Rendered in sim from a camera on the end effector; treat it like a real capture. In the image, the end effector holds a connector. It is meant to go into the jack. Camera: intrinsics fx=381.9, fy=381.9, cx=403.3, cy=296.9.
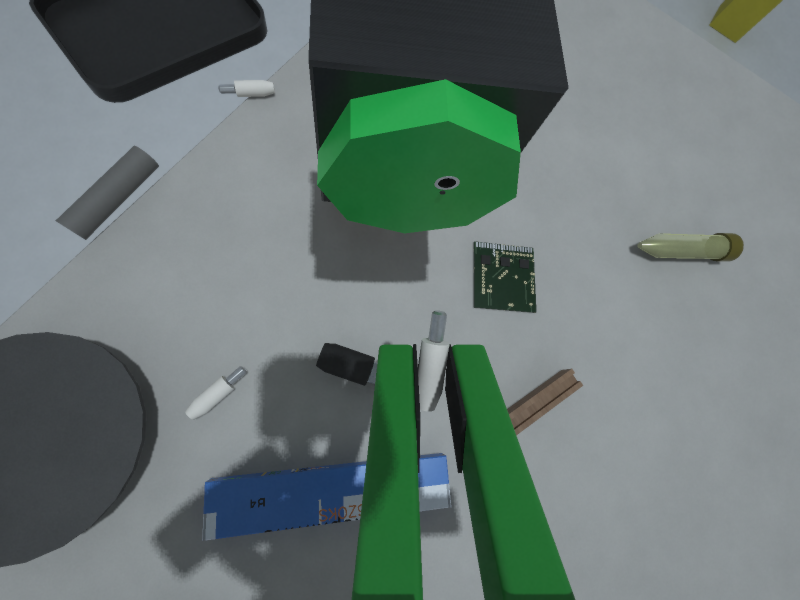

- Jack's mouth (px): [447, 183]
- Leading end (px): [439, 311]
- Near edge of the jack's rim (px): [446, 178]
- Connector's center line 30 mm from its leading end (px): [428, 391]
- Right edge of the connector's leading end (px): [445, 312]
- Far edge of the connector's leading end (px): [440, 310]
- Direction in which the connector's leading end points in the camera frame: [0.13, -0.98, -0.13]
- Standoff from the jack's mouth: 39 mm
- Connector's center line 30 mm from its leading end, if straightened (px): [444, 399]
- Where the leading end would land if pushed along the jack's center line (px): [434, 211]
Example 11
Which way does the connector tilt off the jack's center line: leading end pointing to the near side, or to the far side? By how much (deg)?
Near side, 21.3°
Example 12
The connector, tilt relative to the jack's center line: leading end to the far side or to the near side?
Near side
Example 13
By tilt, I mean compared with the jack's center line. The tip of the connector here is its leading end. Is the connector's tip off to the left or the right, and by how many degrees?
The right, 11.4°
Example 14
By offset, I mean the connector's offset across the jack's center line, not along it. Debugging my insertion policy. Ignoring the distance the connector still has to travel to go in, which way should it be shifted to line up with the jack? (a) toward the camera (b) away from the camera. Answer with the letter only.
a
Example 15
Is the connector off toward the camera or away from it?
away
